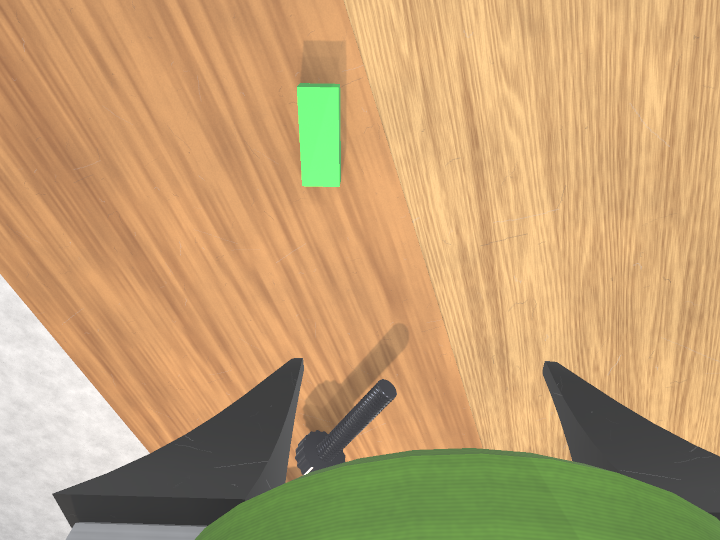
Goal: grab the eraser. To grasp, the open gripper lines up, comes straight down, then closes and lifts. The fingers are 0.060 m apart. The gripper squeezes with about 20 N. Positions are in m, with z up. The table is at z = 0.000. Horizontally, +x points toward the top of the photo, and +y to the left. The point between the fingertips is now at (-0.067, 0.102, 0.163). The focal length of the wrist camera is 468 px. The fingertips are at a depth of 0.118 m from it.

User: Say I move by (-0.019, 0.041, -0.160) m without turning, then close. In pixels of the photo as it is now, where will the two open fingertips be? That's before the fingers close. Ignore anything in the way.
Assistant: (274, 196) and (379, 196)

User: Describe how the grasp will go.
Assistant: The fingers miss it, and close on air.

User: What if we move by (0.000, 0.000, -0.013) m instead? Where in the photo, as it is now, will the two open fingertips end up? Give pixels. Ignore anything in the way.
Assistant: (311, 332) and (531, 334)

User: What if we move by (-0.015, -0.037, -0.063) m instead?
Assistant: (424, 284) and (584, 285)
